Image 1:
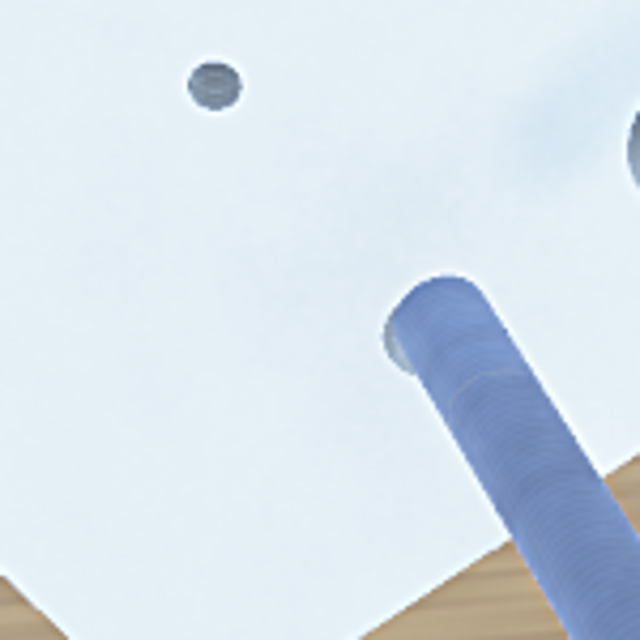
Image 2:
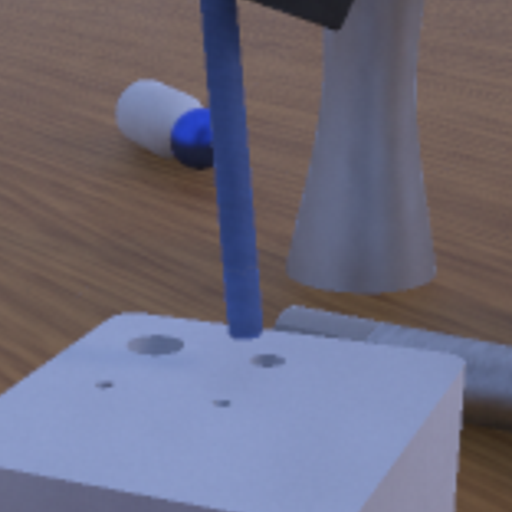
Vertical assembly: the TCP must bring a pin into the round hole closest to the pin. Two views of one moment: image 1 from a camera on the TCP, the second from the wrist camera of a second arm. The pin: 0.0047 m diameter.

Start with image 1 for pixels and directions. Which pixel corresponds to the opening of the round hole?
(433, 335)

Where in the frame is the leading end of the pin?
(437, 313)

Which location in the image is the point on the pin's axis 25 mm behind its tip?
(614, 601)

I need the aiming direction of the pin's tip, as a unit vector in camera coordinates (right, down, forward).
[-0.40, -0.57, 0.72]

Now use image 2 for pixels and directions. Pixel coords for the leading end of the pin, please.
(246, 337)

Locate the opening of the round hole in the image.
(266, 360)

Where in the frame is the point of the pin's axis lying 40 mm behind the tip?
(221, 35)

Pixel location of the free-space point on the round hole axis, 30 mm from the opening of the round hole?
(271, 144)

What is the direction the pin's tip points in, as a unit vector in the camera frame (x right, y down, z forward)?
[0.12, 0.97, 0.20]

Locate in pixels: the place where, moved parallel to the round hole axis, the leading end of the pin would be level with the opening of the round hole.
(245, 365)

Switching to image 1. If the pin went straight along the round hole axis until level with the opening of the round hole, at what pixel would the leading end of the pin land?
(429, 272)

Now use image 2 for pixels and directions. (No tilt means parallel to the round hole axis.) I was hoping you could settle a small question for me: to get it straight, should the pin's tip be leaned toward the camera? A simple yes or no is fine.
No

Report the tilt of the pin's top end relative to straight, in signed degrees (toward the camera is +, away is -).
-10°

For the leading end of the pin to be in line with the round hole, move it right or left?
right

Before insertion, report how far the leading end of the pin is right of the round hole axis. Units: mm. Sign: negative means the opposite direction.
-2.8
